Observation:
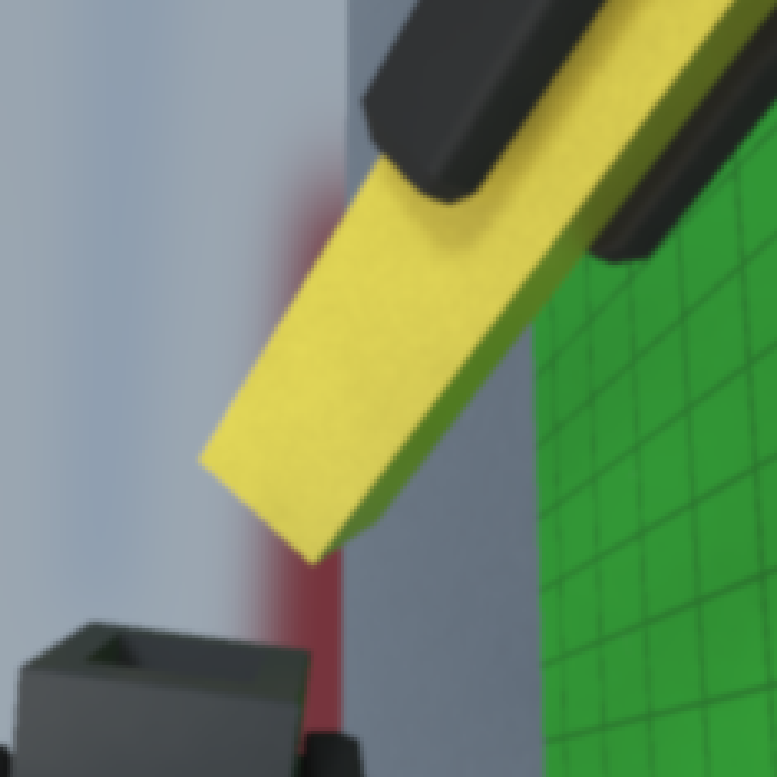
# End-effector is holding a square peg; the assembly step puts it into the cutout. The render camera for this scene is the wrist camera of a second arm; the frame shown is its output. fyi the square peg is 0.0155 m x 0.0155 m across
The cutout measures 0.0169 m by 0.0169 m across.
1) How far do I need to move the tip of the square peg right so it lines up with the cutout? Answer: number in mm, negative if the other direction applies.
-10
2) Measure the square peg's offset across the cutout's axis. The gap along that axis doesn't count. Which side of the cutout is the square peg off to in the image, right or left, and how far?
Right, 10 mm
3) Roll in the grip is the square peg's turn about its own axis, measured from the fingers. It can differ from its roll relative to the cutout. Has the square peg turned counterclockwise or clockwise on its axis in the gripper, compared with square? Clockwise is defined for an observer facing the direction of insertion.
counterclockwise
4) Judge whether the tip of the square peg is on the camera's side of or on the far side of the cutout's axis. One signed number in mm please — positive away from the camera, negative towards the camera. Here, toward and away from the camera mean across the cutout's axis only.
1
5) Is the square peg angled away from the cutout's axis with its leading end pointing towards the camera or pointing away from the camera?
away
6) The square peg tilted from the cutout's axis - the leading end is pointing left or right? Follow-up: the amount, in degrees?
left, 23°
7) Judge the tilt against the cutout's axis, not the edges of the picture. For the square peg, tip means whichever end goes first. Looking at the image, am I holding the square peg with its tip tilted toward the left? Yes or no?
Yes
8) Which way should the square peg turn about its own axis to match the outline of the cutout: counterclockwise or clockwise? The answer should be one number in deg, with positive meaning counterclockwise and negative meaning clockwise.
19
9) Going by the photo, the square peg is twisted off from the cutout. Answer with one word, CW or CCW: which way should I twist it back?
CCW
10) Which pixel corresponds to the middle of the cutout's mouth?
(181, 656)
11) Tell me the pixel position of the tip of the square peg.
(291, 492)
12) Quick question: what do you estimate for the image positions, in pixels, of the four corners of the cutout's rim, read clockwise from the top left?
(82, 661), (120, 632), (267, 651), (252, 684)
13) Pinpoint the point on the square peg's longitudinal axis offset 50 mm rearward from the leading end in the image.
(627, 4)
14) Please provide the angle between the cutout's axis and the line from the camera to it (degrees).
78°
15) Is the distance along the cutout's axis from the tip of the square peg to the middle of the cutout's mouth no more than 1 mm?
no
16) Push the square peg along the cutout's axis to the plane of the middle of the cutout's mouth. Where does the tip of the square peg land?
(270, 664)
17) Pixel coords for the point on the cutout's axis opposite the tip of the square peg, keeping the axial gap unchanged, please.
(199, 482)
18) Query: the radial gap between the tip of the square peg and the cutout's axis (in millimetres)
10 mm
